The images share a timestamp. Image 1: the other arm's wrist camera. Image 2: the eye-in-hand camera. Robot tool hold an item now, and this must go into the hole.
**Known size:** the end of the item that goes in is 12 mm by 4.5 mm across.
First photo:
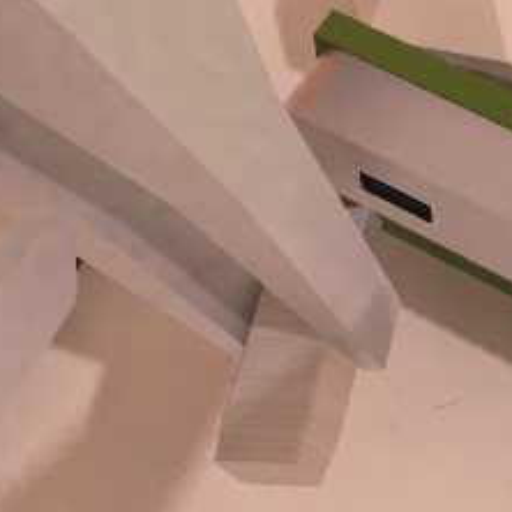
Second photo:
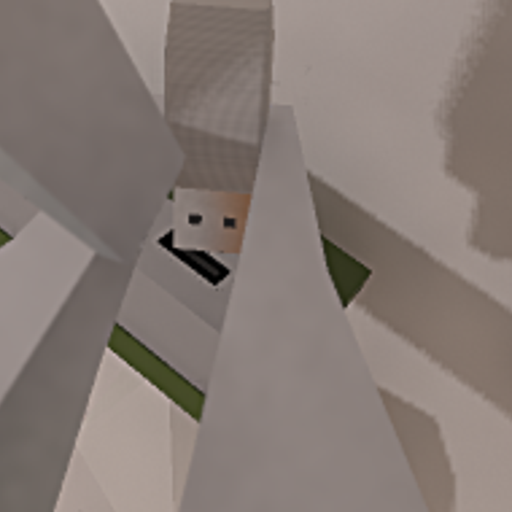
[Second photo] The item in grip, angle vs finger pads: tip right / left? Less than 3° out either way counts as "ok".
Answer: ok

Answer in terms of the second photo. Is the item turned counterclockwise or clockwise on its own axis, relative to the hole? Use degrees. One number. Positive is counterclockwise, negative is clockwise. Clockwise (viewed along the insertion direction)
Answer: 26

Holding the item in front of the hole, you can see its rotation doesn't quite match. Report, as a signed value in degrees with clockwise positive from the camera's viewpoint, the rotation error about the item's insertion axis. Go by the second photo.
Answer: -26 degrees

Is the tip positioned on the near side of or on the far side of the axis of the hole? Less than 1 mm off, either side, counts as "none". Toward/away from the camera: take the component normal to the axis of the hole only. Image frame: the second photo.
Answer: Near side

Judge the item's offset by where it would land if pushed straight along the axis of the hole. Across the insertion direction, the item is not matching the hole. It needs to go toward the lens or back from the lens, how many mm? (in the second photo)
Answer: Back from the lens, 5.3 mm.

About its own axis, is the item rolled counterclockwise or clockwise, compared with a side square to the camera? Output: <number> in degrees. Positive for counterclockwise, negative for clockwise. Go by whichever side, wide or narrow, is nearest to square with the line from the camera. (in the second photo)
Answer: -7

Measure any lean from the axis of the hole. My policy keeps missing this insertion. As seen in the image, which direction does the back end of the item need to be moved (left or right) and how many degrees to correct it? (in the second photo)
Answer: Right, 18 degrees

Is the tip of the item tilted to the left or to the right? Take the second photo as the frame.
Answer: The tip is tilted to the right.

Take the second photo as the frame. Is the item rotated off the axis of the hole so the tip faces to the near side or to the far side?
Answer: Near side

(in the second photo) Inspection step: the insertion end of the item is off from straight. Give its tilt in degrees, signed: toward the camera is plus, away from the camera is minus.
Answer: 5°

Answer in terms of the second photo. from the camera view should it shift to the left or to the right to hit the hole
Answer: to the left
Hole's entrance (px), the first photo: (395, 197)
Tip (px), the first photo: (341, 216)
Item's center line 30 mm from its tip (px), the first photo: (287, 404)
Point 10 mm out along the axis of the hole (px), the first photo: (360, 248)
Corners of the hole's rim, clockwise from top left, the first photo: (358, 170), (431, 206), (432, 224), (361, 188)
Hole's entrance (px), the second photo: (193, 256)
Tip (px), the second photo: (213, 244)
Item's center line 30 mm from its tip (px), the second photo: (219, 66)
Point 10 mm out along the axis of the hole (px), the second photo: (212, 213)
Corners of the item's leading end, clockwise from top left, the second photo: (177, 232), (253, 240), (250, 256), (172, 248)
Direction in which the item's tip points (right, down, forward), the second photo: [-0.06, 0.90, 0.43]
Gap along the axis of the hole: 8.8 mm
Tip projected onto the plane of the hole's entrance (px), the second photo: (196, 282)
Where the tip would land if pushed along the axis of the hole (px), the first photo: (373, 171)

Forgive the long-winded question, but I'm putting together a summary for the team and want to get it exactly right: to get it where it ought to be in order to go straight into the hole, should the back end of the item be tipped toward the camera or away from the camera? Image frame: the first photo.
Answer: Away

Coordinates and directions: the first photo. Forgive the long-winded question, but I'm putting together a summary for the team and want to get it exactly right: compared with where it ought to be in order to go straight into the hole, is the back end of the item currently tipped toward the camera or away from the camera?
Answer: Toward
